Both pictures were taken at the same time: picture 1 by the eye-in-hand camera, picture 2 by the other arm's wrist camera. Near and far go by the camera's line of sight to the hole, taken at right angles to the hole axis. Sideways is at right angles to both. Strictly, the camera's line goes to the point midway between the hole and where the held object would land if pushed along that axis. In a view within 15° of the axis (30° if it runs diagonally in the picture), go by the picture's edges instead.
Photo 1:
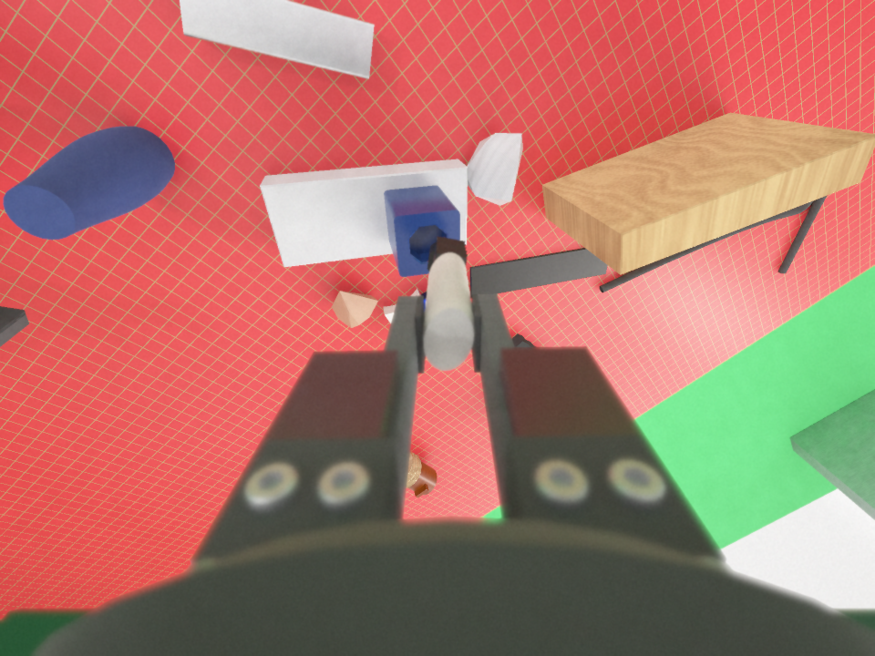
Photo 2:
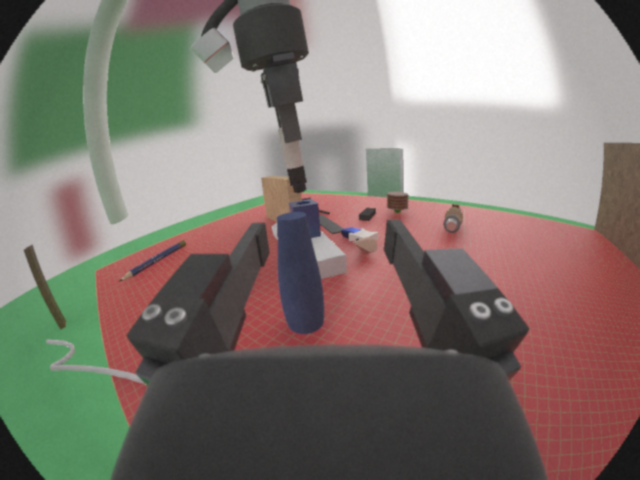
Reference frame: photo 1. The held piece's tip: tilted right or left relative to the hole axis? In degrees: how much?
8 deg right
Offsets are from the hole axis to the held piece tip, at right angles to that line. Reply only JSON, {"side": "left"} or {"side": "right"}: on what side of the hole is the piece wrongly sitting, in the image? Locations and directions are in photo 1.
{"side": "right"}
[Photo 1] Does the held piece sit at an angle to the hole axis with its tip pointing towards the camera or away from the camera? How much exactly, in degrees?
14 deg away
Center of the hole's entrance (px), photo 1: [428, 244]
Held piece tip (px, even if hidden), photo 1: [446, 255]
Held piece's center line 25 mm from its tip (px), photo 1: [447, 274]
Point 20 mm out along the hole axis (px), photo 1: [438, 263]
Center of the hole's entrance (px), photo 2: [302, 202]
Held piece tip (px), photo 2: [300, 190]
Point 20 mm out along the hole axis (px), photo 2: [301, 186]
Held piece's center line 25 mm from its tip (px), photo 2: [296, 170]
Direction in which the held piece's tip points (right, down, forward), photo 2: [0.15, 0.79, 0.59]
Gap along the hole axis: 14.2 mm
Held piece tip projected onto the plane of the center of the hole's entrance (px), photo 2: [301, 202]
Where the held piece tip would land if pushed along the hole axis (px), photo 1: [439, 242]
